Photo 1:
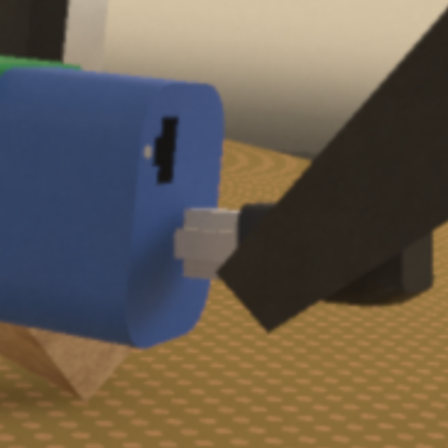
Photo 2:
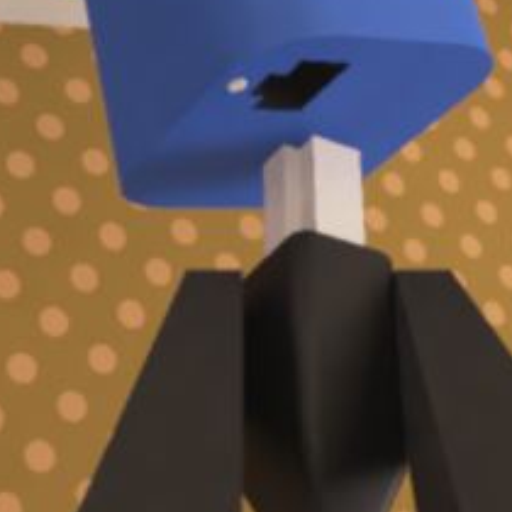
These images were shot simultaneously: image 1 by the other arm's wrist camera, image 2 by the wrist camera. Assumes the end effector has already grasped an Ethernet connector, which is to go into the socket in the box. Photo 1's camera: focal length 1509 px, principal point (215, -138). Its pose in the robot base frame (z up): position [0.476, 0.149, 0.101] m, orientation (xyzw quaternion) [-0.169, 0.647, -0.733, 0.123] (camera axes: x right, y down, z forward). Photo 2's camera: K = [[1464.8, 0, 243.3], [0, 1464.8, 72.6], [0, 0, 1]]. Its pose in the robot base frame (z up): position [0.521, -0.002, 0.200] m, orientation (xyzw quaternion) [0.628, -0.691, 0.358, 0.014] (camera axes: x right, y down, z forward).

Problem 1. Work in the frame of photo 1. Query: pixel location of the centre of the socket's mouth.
(167, 150)
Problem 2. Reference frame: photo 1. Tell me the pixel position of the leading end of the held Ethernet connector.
(194, 242)
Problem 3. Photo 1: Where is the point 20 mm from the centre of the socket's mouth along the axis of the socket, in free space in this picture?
(273, 163)
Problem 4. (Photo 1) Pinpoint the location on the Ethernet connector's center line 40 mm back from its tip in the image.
(380, 256)
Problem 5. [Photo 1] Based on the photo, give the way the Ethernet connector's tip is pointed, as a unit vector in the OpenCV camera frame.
[-0.76, 0.10, 0.64]
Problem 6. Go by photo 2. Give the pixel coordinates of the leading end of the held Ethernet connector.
(311, 166)
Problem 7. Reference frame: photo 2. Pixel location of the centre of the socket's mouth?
(300, 86)
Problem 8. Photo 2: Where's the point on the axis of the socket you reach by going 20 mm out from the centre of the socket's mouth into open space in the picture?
(342, 250)
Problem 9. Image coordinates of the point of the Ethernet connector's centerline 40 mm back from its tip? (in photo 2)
(322, 468)
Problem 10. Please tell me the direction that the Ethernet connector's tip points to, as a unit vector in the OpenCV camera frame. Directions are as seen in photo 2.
[0.00, -0.77, 0.63]
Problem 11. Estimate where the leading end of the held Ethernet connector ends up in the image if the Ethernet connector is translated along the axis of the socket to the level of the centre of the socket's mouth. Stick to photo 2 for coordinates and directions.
(308, 152)
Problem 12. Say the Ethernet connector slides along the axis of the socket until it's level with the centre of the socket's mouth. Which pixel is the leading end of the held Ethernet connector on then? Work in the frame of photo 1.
(185, 240)
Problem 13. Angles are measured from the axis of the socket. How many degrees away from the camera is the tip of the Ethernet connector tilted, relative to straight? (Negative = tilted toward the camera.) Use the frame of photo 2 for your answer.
15°
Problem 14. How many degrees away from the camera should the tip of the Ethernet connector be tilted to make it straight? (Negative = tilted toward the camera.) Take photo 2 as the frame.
-15°
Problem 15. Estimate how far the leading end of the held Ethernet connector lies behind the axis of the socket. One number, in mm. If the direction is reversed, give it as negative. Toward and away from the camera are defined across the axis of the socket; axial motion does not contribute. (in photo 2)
+19.9
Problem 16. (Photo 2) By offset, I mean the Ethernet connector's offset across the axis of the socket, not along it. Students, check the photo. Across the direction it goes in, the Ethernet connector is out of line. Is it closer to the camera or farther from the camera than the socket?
Farther
